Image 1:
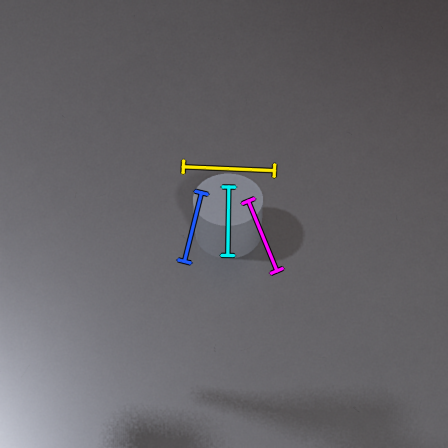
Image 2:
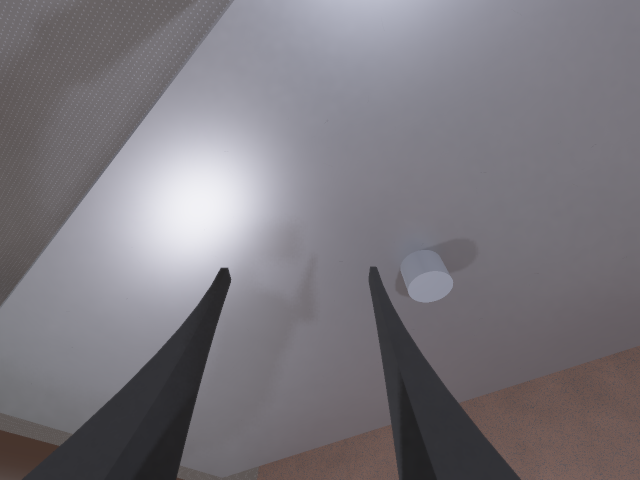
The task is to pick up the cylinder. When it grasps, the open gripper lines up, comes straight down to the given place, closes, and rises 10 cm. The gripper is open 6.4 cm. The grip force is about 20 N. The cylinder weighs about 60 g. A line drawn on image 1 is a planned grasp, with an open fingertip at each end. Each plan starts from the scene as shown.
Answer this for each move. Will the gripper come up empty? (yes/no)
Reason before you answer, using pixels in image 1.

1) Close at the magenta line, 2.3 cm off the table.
Open fingertips: (248, 201) and (276, 270)
Way in: a finger hits the cylinder at (243, 189).
Answer: yes

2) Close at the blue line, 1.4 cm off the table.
Open fingertips: (184, 261) and (201, 192)
Way in: clear.
The fingers overlap it by 2.2 cm from their tips.
They meet a corner or a slope.
That's too steep for friction to hold.
Answer: yes

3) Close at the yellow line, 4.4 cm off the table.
Open fingertips: (183, 166) and (274, 170)
Way in: clear.
Between the pads: nothing. They close 0.8 cm short of it.
Answer: yes
